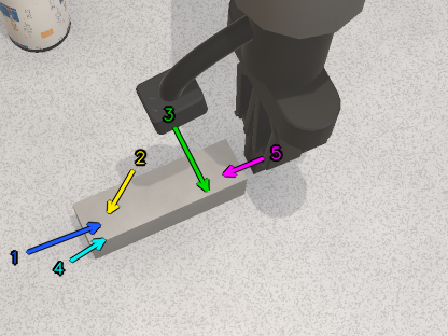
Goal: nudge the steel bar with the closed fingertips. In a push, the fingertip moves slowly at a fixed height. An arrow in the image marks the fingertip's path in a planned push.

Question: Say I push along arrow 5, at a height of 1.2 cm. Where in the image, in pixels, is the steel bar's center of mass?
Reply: (160, 199)

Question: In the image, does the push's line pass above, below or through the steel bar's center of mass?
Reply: Through it

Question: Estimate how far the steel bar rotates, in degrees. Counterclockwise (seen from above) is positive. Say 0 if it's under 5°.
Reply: 0
